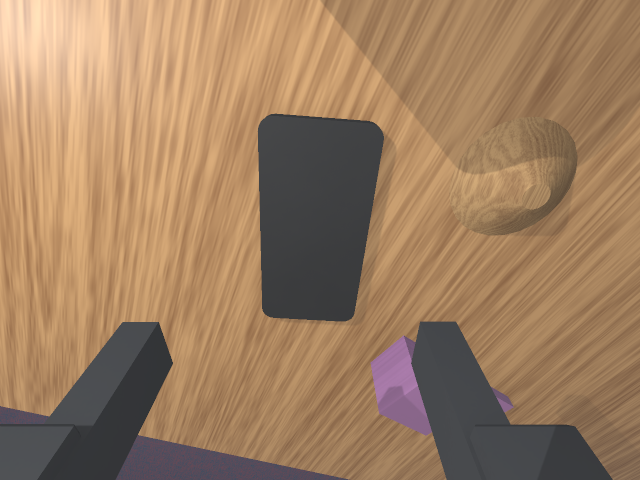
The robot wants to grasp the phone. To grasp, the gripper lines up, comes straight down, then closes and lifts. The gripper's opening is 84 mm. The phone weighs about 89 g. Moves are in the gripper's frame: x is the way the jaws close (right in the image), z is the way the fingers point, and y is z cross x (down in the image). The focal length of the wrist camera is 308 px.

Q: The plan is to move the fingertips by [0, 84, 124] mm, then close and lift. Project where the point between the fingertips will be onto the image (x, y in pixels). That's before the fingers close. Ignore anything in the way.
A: [308, 297]

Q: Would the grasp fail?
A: No.

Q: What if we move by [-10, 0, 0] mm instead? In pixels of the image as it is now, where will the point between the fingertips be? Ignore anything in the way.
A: [260, 342]

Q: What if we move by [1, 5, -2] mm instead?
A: [293, 358]

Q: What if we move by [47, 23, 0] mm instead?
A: [418, 385]

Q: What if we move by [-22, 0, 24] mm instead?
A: [242, 296]

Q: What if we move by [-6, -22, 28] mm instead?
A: [277, 245]

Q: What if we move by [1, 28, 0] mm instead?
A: [297, 394]

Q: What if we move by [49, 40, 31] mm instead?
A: [400, 350]
